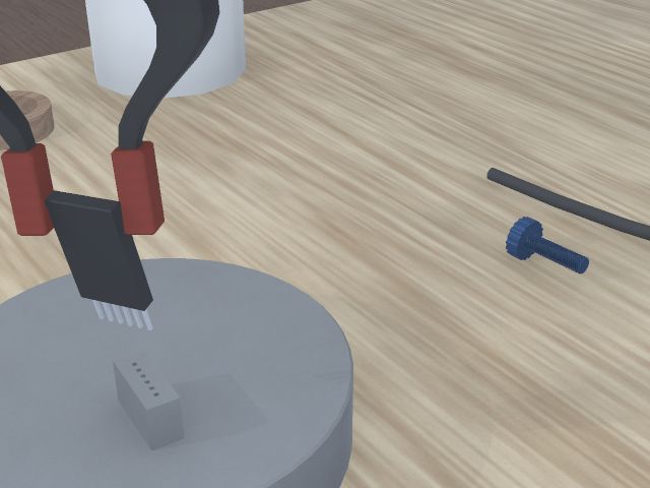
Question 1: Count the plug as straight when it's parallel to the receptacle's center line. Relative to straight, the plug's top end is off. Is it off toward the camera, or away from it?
toward
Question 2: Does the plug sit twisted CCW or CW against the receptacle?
It sits twisted 34° CCW.
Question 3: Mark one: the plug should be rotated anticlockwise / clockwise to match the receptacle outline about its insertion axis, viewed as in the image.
clockwise
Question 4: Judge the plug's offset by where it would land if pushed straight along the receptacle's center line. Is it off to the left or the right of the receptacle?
left
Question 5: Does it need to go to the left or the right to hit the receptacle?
right
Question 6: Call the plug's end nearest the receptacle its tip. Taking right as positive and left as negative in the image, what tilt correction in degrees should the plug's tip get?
-9°
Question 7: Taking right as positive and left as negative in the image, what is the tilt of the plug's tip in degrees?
9°
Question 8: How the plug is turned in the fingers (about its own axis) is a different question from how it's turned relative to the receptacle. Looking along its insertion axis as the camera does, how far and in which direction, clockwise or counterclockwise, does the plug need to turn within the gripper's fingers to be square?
It needs to turn 17° counterclockwise in the fingers.
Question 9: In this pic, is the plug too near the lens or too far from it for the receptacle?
Too near
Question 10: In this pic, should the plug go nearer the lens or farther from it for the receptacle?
Farther
